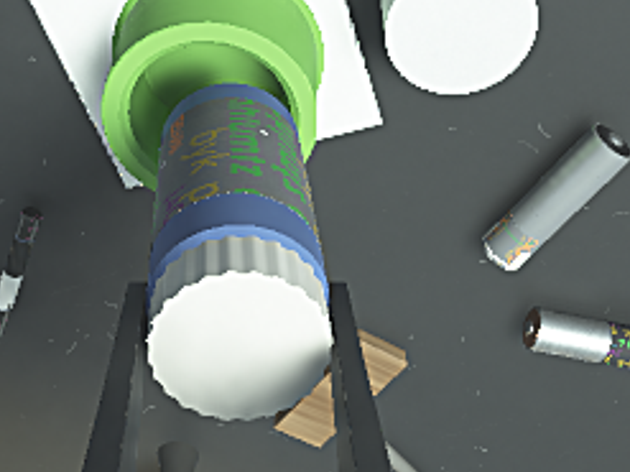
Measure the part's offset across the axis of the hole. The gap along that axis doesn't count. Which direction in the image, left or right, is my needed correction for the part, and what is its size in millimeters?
Left, 6.0 mm
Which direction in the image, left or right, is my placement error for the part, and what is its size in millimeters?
Right, 6.0 mm
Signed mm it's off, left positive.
-6.0 mm
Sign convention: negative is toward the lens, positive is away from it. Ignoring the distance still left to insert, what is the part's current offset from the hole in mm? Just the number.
1.8
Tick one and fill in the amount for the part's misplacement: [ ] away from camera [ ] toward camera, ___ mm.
Away from camera, 1.8 mm
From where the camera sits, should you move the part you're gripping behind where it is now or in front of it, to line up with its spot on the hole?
In front
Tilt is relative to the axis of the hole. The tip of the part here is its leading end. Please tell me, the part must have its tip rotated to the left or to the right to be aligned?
To the right.
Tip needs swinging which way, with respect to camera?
Toward the camera.
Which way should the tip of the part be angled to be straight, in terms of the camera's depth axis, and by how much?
Toward the camera, 10°
